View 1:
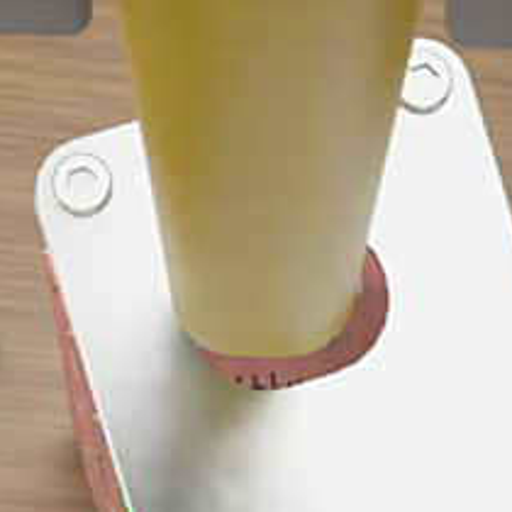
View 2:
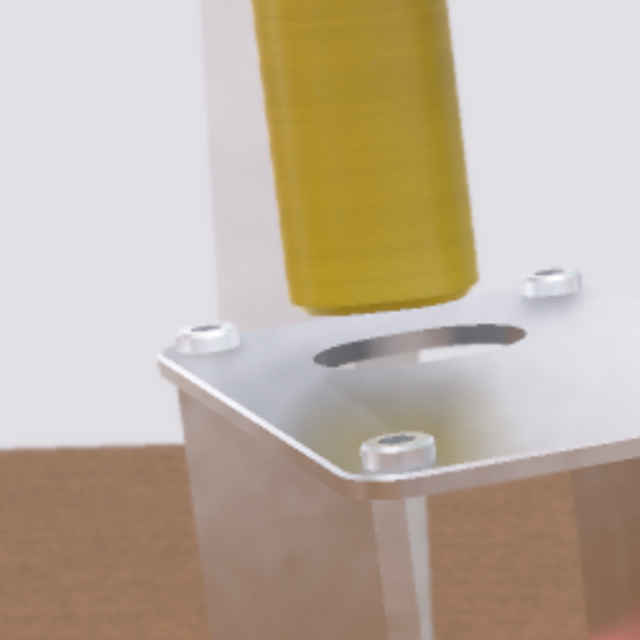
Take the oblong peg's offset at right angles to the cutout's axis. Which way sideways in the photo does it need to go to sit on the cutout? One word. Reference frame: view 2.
right

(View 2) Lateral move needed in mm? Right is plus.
3.0 mm

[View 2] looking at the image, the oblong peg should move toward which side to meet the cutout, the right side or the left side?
the right side
